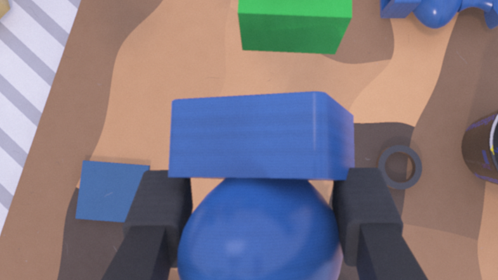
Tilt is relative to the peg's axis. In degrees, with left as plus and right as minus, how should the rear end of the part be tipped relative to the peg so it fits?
+2°
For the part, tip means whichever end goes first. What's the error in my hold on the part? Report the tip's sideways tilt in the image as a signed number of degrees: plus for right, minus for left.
-2°
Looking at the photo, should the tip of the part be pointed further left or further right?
It should be pointed further right.
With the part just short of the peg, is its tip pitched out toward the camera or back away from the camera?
Out toward the camera
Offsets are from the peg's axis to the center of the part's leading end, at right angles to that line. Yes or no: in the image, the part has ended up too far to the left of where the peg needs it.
Yes
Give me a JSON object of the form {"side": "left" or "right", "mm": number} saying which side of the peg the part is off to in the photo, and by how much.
{"side": "left", "mm": 4.5}
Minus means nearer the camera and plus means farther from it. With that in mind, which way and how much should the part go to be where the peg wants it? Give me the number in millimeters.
-4.4 mm
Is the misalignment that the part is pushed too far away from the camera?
Yes
